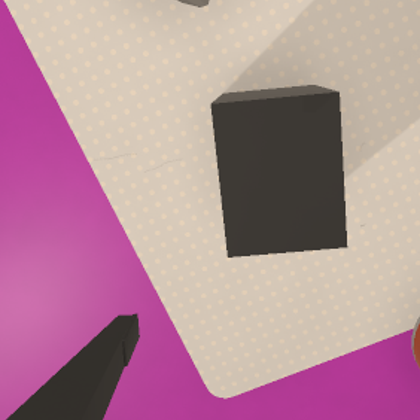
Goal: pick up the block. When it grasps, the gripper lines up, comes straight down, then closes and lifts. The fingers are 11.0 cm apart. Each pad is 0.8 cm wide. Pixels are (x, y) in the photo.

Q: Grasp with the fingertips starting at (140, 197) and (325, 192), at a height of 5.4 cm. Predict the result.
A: A finger hits the block on the way in.
